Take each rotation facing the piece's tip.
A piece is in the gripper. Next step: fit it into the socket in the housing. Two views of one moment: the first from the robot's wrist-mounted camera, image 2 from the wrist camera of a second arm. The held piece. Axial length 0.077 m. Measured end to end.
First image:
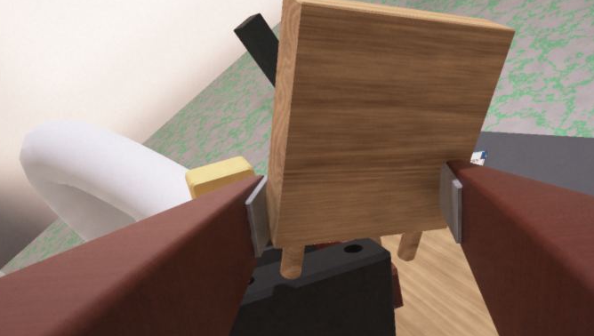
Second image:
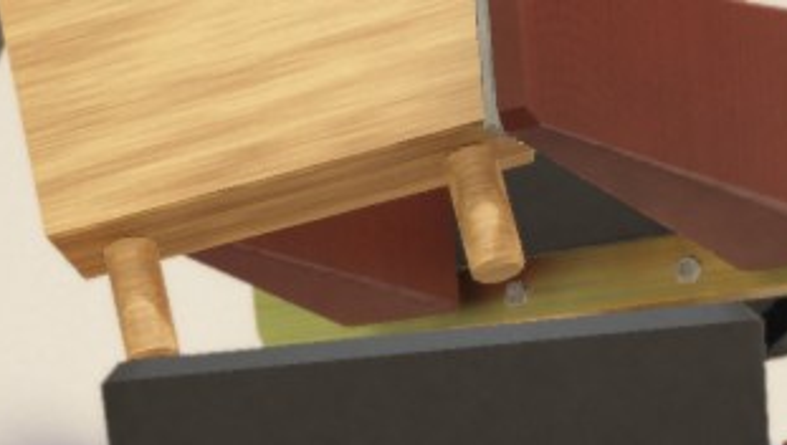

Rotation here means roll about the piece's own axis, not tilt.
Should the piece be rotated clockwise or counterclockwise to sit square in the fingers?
Counterclockwise

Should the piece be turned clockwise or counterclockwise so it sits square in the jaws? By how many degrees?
Counterclockwise, 24 degrees
